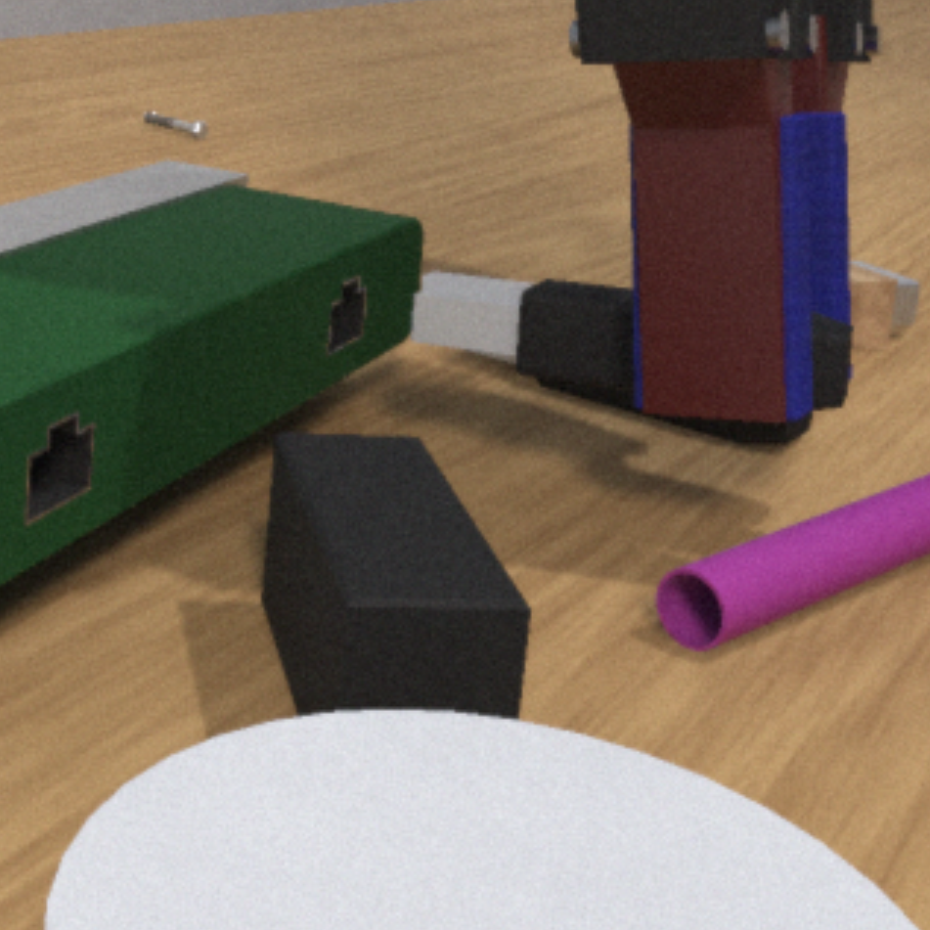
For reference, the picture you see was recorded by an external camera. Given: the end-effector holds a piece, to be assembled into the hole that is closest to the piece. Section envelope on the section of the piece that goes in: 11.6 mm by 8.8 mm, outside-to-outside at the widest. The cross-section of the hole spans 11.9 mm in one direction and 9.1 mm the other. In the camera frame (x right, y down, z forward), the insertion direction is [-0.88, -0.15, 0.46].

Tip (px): (424, 312)
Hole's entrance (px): (347, 320)
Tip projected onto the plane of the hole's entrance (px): (349, 296)
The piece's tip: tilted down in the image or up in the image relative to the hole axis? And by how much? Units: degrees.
Down, 4°
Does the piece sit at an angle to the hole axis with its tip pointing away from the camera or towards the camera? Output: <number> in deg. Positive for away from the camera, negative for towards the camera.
-3
